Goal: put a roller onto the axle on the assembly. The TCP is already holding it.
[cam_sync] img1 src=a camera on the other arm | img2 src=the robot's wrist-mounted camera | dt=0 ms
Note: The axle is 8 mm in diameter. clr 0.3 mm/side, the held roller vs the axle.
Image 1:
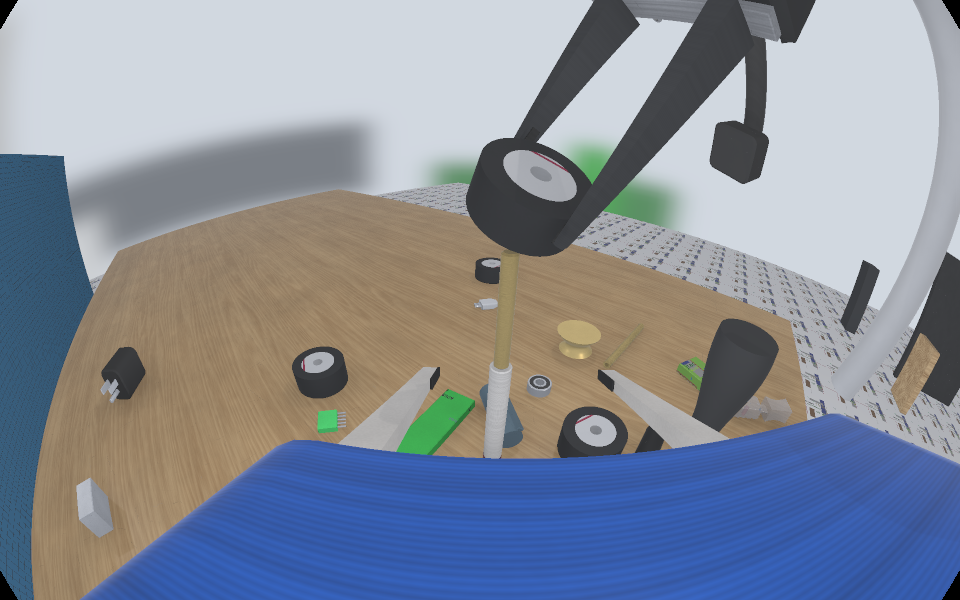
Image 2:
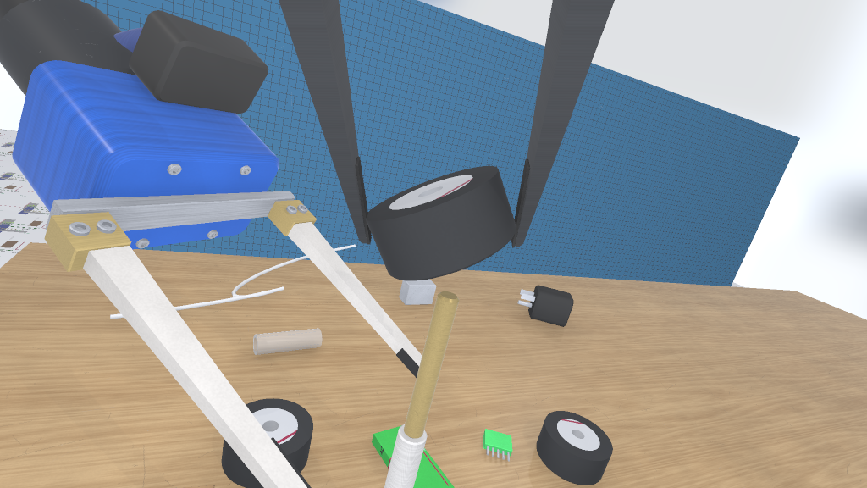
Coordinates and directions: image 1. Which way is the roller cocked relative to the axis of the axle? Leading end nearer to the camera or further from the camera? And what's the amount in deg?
Further, 28 deg

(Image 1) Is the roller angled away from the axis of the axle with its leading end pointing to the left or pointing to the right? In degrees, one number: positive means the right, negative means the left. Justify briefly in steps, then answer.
Leading end at (520, 212)
20 mm back along its center line: (540, 175)
If it were straight, that would be at (524, 163)
The difference has a component of 16.2 px to the right
At about 2.69 px/mm, that's 16.2 / 2.69 = 6.0 mm
Its top leans asin(6.0 / 20) = 17° that way, so its leading end points to the left
Answer: -17

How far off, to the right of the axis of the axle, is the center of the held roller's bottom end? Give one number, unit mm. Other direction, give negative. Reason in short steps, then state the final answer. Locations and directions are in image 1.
Leading end at (520, 212), axle at (510, 251)
Gap along the axis ≈ 17.5 mm
Pushed straight on, it lands at (517, 253)
Its miss has a component of 7.1 px to the right
Scale that way ≈ 2.39 px/mm
Offset = 7.1 / 2.39 = 3.0 mm
Answer: 3.0

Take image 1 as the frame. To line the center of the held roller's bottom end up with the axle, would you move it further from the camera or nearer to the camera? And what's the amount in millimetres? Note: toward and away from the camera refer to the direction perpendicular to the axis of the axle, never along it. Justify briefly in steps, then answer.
Image 1: leading end at (520, 212), axle at (510, 251)
Image 2: leading end at (451, 248), axle at (449, 295)
Let g be the gap along the axis, d the offset away from image 1's camera, and s the offset to the right in image 1
s ≈ 3.0 mm
In image 1 it looks 15.8 mm out along the axis: 0.95 g + 0.33 d = 15.8
In image 2 it looks -3.2 mm across the axis (right is positive): 0.91 d - 0.41 s = -3.2
Solving: g = 17.4 mm, d = -2.2 mm
Answer: Further, 2.2 mm
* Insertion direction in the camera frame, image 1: [-0.04, 0.89, 0.46]
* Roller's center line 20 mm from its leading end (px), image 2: (431, 193)
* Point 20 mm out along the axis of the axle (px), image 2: (462, 242)
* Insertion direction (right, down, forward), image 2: [-0.22, 0.93, 0.29]
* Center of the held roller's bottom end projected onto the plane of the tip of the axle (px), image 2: (439, 294)
